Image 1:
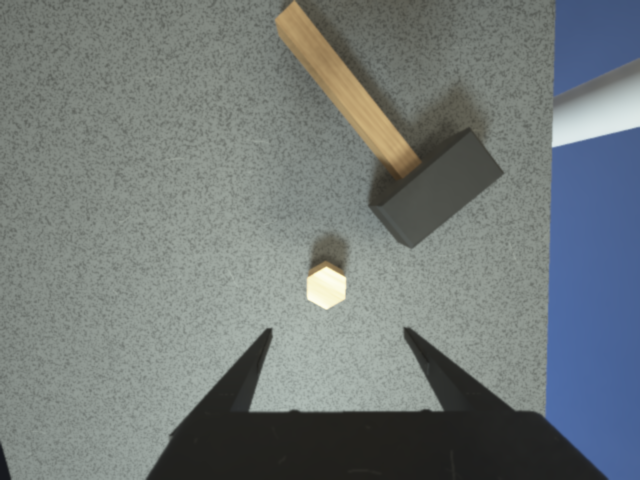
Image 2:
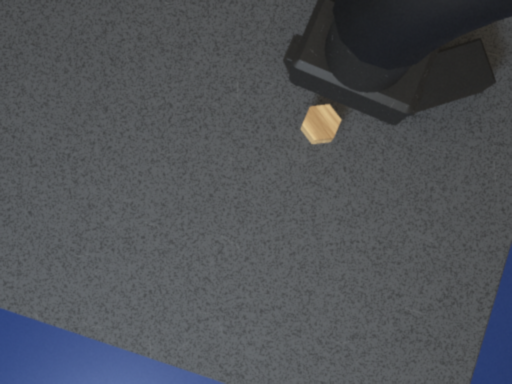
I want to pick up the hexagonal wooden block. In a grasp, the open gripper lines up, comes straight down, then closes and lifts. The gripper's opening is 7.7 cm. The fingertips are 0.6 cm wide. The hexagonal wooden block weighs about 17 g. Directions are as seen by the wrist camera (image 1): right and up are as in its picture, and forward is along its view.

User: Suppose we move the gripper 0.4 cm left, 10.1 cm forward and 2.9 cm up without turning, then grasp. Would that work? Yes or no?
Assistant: No

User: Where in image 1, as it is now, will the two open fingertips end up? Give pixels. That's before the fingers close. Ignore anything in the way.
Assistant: [287, 266] and [367, 266]

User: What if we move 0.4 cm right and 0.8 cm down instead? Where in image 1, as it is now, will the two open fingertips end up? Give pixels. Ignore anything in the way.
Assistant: [278, 345] and [409, 345]

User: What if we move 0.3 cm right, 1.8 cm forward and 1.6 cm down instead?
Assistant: [282, 348] and [399, 347]
